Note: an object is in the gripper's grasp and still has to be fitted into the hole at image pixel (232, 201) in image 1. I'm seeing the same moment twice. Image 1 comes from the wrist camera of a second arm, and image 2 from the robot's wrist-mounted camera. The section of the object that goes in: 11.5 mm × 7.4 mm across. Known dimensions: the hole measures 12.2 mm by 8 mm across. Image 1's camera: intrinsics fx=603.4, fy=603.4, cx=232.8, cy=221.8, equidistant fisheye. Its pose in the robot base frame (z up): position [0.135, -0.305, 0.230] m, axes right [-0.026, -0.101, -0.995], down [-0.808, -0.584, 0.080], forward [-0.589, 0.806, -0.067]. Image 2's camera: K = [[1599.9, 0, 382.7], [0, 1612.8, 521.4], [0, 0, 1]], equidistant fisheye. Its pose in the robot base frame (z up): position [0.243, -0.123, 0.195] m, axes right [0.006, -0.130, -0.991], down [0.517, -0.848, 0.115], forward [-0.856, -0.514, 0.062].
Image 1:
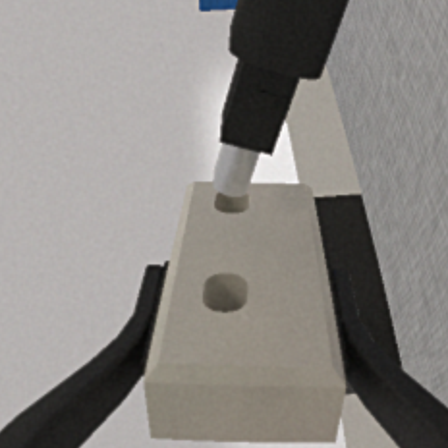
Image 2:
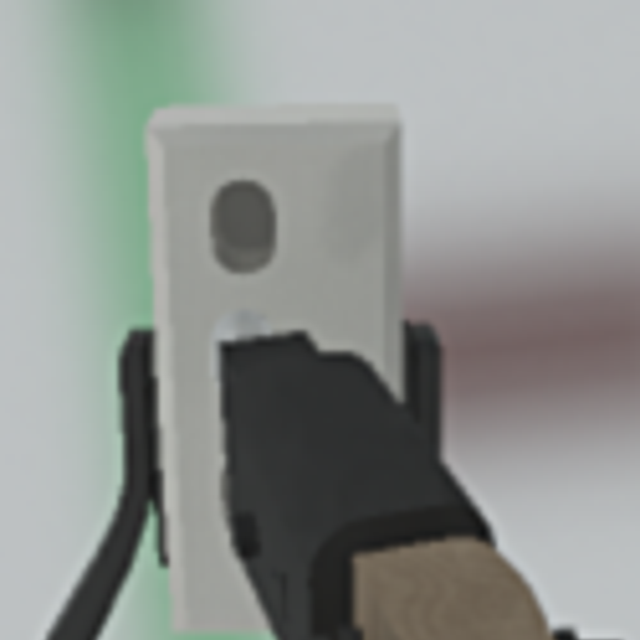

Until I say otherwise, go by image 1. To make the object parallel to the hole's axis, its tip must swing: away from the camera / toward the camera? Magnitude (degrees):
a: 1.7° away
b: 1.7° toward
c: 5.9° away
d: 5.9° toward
d
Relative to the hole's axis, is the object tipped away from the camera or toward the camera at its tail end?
Toward
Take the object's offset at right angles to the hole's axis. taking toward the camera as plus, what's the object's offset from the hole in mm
+12.6 mm
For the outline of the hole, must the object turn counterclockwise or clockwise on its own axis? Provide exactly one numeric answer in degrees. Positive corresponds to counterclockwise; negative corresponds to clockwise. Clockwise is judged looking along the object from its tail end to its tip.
-1.7
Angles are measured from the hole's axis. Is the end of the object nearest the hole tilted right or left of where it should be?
left
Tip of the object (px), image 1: (229, 181)
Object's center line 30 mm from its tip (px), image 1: (274, 47)
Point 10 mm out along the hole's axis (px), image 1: (232, 161)
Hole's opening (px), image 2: (243, 227)
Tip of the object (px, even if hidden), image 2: (241, 352)
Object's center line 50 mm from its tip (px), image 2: (361, 560)
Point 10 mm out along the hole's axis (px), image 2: (239, 247)
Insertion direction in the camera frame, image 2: [-0.03, -0.41, 0.91]
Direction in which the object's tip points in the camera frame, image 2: [-0.30, -0.47, 0.83]
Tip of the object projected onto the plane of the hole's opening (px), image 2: (245, 325)
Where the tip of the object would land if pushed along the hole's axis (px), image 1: (229, 228)
